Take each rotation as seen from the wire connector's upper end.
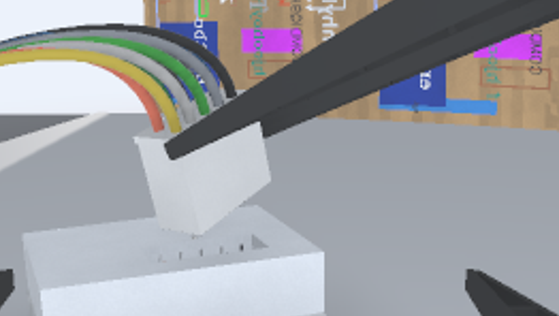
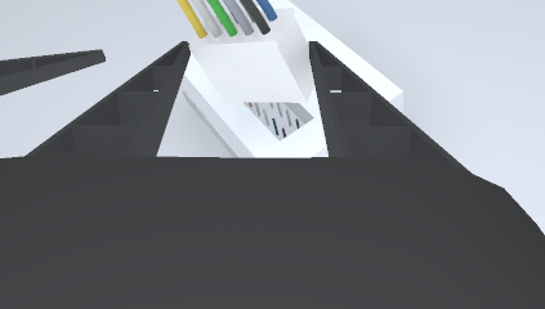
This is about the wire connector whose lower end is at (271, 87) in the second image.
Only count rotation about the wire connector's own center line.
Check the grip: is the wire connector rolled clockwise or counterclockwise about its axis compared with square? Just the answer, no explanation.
Clockwise
